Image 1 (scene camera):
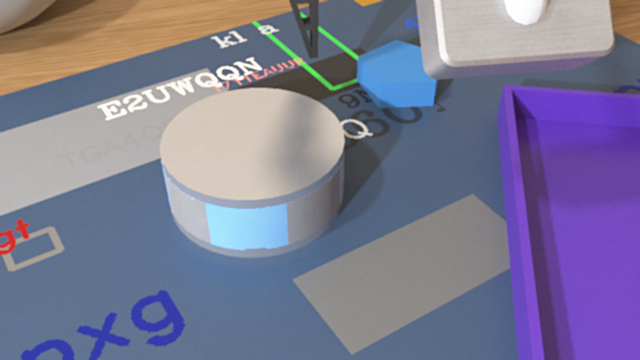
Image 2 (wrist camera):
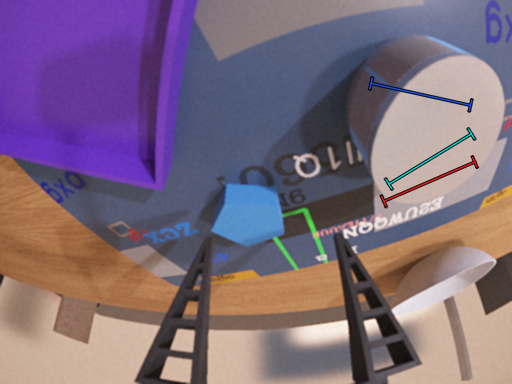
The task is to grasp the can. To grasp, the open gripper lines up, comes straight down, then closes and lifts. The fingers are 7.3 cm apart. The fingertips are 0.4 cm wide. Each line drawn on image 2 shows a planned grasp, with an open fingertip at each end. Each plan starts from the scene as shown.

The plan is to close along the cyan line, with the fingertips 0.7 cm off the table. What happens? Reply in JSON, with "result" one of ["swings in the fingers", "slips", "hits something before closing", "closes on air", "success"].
{"result": "slips"}

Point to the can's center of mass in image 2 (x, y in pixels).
(429, 122)

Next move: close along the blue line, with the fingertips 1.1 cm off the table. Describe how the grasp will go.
A finger hits the can on the way in.
